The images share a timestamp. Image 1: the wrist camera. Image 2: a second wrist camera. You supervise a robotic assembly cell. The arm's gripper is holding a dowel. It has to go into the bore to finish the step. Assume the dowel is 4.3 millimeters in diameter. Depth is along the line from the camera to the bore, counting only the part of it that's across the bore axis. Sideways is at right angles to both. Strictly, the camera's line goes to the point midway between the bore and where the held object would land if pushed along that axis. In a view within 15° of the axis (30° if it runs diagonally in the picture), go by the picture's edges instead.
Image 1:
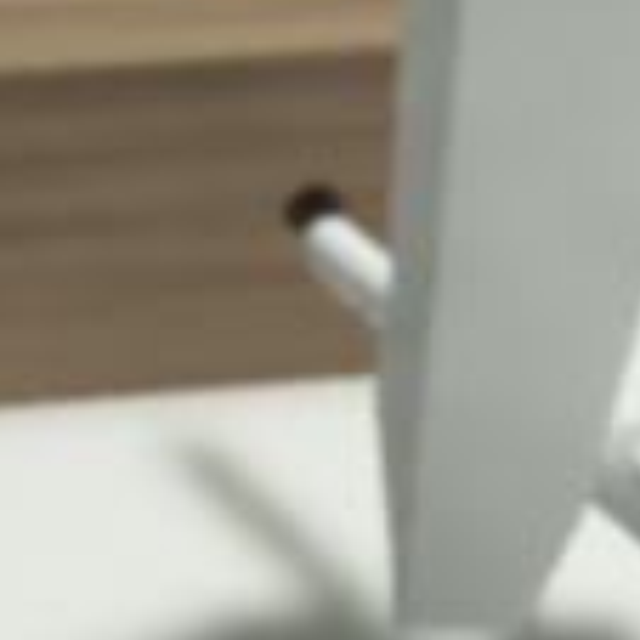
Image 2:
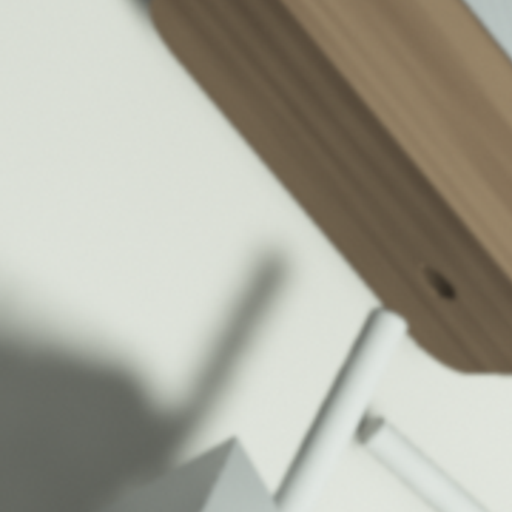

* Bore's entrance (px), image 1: (314, 212)
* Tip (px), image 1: (322, 243)
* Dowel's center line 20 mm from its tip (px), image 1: (482, 374)
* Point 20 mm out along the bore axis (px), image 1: (402, 346)
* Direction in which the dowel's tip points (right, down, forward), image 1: [-0.44, -0.52, 0.74]
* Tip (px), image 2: (389, 316)
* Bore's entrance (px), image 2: (437, 284)
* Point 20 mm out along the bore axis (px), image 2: (319, 414)
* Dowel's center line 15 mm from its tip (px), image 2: (324, 442)
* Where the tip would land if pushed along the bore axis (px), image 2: (433, 268)
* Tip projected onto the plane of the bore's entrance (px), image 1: (290, 194)

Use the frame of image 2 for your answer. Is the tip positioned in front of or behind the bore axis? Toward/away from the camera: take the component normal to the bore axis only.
In front

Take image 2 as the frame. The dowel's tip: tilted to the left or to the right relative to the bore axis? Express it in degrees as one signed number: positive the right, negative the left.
-14

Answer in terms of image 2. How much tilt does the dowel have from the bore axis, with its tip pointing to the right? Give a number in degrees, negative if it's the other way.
-14

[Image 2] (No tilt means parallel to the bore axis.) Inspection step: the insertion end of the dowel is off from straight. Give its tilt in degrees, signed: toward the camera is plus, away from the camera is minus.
6°

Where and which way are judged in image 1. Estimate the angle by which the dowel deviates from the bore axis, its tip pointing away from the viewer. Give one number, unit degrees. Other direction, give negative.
-9
